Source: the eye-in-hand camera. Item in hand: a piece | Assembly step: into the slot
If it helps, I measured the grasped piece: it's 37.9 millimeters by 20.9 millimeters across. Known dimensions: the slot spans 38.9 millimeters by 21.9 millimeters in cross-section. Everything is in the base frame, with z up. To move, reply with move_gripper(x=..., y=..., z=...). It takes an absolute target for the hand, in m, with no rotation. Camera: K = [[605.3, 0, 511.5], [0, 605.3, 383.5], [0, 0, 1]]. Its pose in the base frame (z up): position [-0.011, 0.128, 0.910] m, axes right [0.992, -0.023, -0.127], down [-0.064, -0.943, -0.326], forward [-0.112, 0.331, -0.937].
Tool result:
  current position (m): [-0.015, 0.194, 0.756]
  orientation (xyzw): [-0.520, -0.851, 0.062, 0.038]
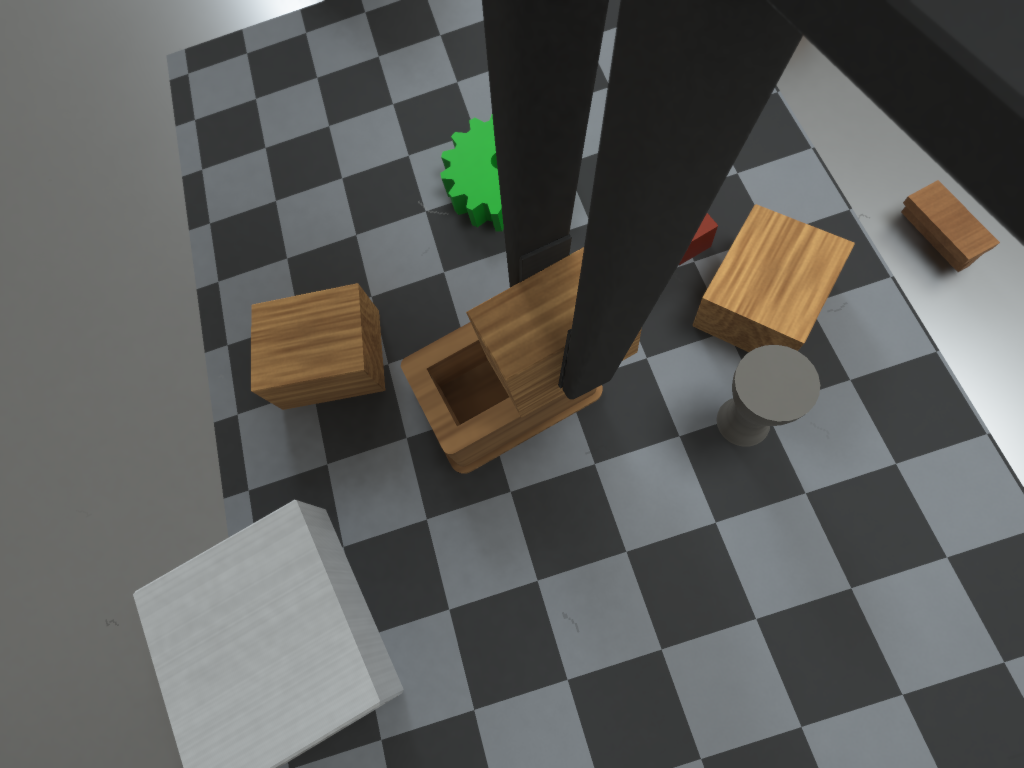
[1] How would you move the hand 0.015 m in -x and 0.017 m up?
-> move_gripper(x=-0.030, y=0.194, z=0.773)
